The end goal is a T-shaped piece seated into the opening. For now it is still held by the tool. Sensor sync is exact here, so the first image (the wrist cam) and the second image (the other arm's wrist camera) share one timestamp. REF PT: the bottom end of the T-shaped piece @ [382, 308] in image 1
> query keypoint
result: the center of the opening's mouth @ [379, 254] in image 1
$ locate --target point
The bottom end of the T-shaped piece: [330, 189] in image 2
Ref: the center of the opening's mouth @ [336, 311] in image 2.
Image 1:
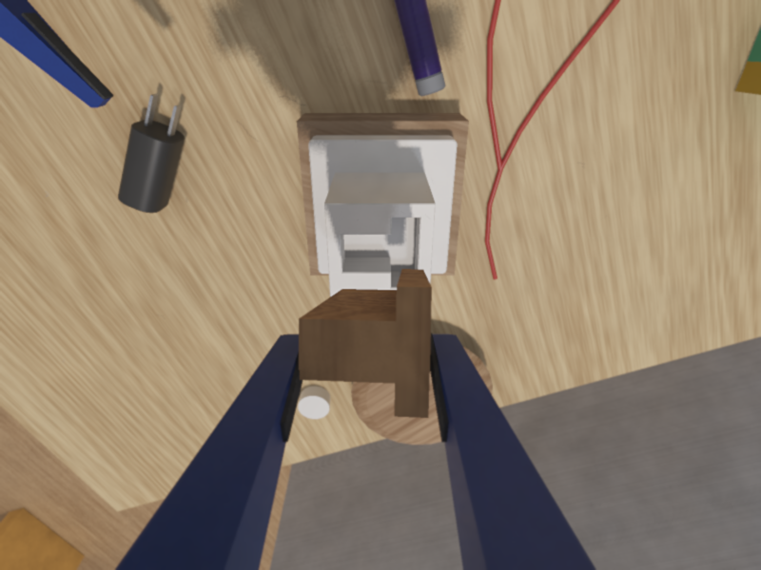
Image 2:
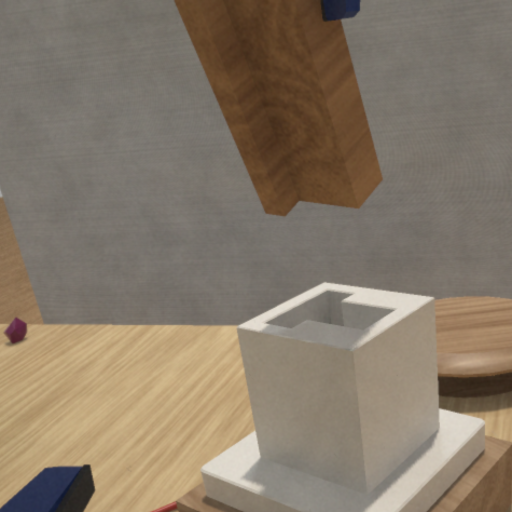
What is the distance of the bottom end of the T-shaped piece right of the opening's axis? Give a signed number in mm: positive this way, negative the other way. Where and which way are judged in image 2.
2.2

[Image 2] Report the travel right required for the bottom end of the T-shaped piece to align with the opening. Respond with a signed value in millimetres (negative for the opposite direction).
-2.2

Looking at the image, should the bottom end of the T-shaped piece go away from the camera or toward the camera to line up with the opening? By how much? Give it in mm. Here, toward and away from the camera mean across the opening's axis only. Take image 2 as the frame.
toward, 4.1 mm

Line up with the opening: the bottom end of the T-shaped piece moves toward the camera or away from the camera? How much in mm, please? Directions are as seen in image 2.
toward, 4.1 mm

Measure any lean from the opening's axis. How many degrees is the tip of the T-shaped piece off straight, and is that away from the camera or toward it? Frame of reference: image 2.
21°, away from the camera

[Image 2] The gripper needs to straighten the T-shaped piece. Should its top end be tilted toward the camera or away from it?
away
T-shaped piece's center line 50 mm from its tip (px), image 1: [369, 337]
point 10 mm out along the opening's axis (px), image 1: [379, 264]
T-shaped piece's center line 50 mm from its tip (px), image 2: [275, 24]
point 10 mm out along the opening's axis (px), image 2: [333, 282]
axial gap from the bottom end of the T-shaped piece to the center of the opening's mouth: 38.9 mm
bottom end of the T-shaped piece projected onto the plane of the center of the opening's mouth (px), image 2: [342, 306]
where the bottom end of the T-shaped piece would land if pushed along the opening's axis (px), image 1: [381, 263]

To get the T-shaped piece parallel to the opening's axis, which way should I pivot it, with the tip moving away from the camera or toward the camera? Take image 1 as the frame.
toward

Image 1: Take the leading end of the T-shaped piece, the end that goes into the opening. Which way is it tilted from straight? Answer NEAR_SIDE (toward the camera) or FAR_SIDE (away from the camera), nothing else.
FAR_SIDE

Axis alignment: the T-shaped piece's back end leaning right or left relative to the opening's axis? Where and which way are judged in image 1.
left

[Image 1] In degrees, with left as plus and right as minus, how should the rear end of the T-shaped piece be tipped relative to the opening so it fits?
-4°
